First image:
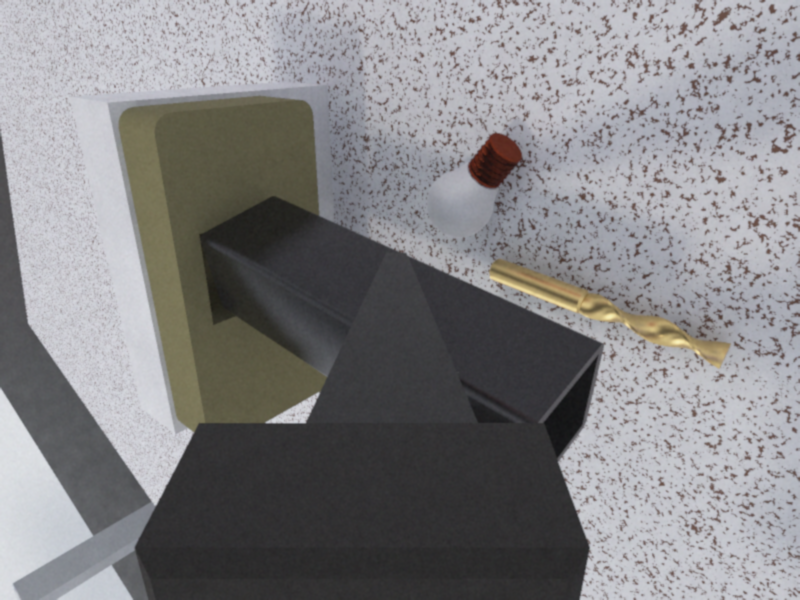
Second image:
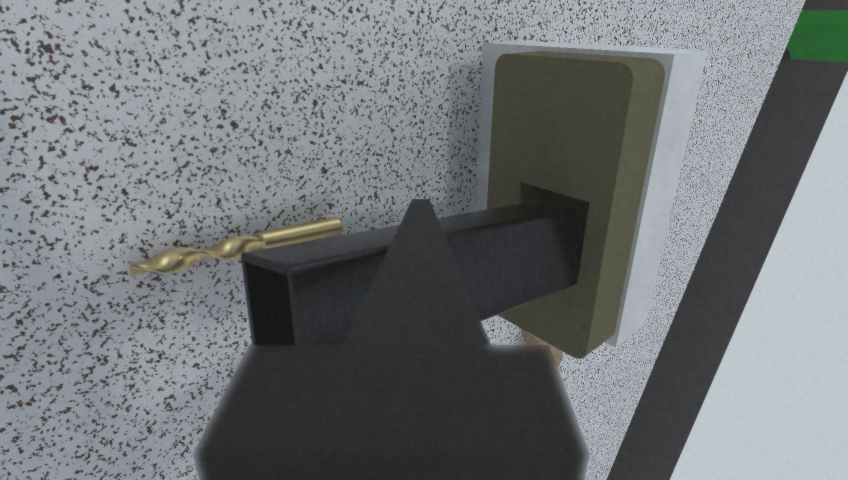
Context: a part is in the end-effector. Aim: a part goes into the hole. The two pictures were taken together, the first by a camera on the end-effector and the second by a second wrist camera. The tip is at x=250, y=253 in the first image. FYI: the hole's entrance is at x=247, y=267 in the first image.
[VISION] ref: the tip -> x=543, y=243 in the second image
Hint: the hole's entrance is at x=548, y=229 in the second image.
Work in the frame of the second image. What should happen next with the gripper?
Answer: Swing the part's back end 6.0° down in the image and 4.0° farther from the camera, pivoting on its tip. Turn it 13.7° clockwise, as seen from its back end. Shift the part 4.2 mm up in the image and 3.6 mm closer to the camera. Then slide it straight in.
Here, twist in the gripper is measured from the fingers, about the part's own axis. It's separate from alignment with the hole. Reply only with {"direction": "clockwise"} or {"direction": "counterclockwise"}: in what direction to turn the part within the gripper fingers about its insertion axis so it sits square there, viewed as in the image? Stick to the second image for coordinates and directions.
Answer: {"direction": "clockwise"}
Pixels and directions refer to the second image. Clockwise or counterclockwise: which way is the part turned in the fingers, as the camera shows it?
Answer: counterclockwise
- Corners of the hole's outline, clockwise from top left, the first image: x=199, y=234, x=281, y=212, x=288, y=295, x=213, y=325
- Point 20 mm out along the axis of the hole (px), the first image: x=286, y=283
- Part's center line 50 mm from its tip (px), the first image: x=360, y=313
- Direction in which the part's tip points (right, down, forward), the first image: [-0.75, -0.38, 0.53]
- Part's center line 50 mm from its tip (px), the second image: x=451, y=268
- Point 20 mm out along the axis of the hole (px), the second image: x=515, y=243
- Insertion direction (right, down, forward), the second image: [0.75, -0.28, 0.60]
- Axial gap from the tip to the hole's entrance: 2.3 mm
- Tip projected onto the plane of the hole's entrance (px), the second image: x=546, y=241
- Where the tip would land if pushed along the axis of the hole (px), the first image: x=246, y=251
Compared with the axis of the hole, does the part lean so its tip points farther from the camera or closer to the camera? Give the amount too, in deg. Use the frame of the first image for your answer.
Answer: Closer, 4.5°
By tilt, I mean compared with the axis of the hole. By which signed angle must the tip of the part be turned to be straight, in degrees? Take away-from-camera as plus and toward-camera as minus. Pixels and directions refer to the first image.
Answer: +4.5°
